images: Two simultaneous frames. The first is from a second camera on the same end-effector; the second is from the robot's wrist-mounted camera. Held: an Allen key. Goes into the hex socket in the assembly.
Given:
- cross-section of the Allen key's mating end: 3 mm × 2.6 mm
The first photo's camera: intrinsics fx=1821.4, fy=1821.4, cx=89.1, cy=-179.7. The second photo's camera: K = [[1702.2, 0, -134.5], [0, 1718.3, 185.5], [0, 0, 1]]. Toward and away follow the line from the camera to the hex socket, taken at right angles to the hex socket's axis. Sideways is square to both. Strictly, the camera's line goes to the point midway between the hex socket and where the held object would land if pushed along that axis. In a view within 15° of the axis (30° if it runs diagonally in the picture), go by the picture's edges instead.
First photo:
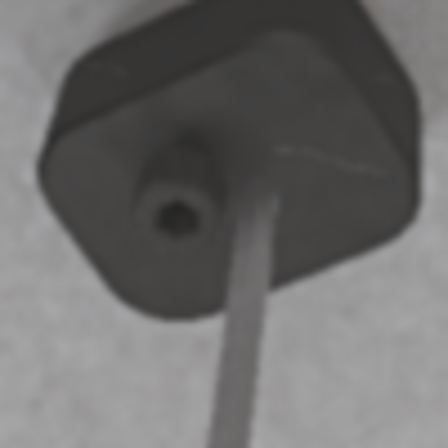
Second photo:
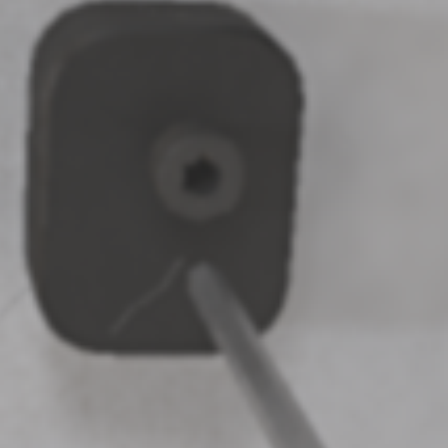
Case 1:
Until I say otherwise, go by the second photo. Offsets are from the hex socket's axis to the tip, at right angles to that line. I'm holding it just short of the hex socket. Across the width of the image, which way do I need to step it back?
To the right.
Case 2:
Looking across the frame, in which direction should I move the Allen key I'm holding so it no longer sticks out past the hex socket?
To the right.
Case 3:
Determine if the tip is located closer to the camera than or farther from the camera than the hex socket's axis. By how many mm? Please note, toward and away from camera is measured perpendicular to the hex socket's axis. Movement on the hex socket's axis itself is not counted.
Farther, 7.0 mm
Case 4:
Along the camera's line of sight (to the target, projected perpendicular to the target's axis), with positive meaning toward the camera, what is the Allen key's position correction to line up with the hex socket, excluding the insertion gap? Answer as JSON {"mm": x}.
{"mm": 7.0}
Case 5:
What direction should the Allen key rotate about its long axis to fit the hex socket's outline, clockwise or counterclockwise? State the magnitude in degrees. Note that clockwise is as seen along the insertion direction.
Can't tell exactly from this view: somewhere between 19 degrees clockwise and 9 degrees counterclockwise. A closer look or another angle would help.
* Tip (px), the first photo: [261, 189]
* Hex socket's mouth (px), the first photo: [176, 220]
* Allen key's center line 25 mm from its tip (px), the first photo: [232, 417]
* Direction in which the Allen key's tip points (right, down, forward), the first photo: [0.16, -0.41, 0.90]
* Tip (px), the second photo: [203, 279]
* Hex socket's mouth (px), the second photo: [203, 179]
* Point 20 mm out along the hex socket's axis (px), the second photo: [256, 260]
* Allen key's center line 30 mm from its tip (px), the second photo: [290, 434]
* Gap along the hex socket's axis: 1.4 mm
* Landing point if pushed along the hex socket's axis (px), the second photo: [200, 273]
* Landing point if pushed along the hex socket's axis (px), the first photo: [262, 179]
